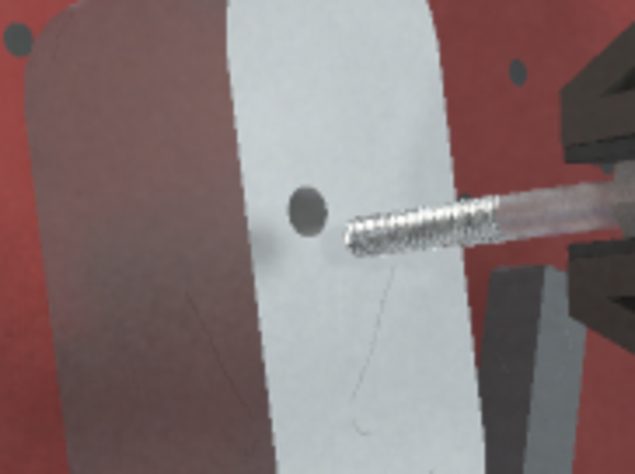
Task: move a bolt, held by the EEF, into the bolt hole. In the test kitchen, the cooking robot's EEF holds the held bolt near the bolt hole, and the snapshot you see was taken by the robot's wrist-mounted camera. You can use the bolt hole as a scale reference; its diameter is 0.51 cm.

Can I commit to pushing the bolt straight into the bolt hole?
No. Tilt the bolt's back end 3.6 degrees to the near side, pivoting on its leading end. Shift the bolt 3.0 mm toward the top of the picture. Then guide it straight in.
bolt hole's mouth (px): (307, 211)
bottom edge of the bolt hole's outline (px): (310, 237)
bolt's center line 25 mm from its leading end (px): (584, 207)
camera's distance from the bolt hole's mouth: 14.6 cm
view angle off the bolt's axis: 47.4 degrees
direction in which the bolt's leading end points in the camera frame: [-0.65, 0.08, 0.76]
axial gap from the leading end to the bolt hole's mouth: 6.7 mm
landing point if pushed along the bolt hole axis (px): (309, 242)
